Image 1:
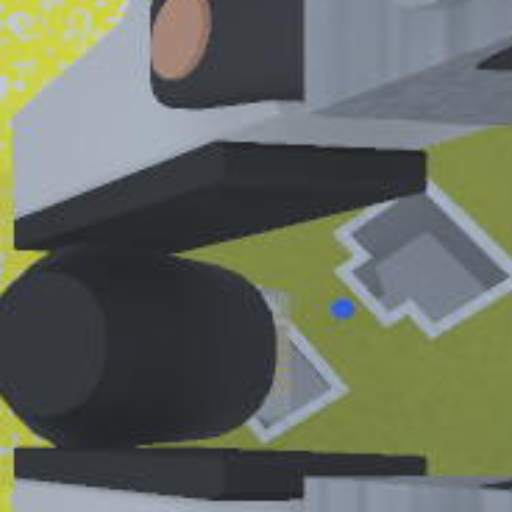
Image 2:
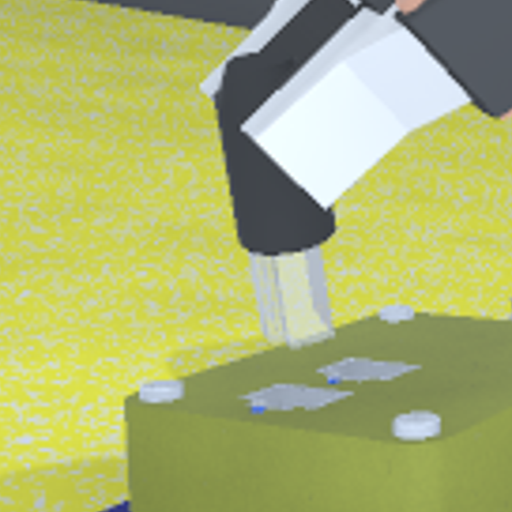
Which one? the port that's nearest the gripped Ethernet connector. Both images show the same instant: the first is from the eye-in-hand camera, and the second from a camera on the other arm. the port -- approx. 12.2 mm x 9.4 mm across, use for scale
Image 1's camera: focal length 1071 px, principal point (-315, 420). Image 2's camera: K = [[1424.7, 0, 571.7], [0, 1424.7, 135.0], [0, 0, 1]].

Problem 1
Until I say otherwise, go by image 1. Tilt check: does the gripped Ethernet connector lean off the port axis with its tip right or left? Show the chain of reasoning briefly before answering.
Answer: Tip at (253, 355)
30 mm back along its center line: (116, 348)
If it were straight, that would be at (179, 274)
The difference has a component of 71.4 px left
At about 13.99 px/mm, that's 71.4 / 13.99 = 5.1 mm
Its back end leans asin(5.1 / 30) = 10° that way, so its tip points right
=> right

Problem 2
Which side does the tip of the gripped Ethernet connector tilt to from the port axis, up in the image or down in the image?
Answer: up

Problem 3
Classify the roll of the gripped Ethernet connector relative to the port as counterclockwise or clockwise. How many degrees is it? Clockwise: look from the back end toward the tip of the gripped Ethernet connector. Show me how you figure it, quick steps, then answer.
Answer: Across its tip, its midline runs from (252, 295) to (253, 415)
Matched to the port, that would run from (215, 310) to (293, 403)
So it's rolled about 37° clockwise
=> clockwise, 37°

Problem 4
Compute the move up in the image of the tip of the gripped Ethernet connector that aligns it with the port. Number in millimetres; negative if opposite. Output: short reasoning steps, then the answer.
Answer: Tip at (253, 355), port at (260, 363)
Gap along the axis ≈ 10.2 mm
Pushed straight in, it lands at (271, 375)
Its miss has a component of 13.5 px down in the image
Scale that way ≈ 9.32 px/mm
Offset = 13.5 / 9.32 = 1.4 mm
=> +1.4
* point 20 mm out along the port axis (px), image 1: (221, 319)
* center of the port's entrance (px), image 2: (296, 395)
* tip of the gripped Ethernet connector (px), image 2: (302, 329)
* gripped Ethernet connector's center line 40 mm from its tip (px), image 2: (261, 71)
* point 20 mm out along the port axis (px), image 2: (290, 264)
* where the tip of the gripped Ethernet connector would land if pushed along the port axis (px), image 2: (305, 396)
